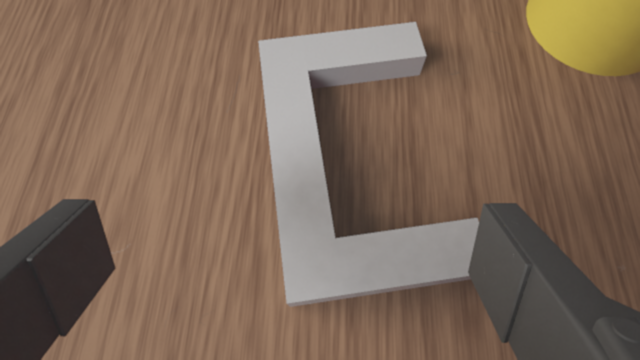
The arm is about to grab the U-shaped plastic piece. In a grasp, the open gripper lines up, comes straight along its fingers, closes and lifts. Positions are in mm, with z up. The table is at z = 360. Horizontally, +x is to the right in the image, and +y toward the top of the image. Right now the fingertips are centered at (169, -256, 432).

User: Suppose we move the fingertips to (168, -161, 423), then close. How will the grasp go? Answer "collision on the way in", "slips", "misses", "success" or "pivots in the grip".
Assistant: misses

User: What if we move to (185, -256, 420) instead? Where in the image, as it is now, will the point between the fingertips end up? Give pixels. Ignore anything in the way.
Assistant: (344, 246)

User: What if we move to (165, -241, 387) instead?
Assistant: (289, 230)

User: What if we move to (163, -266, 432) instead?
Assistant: (265, 275)

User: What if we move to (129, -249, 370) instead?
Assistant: (211, 256)
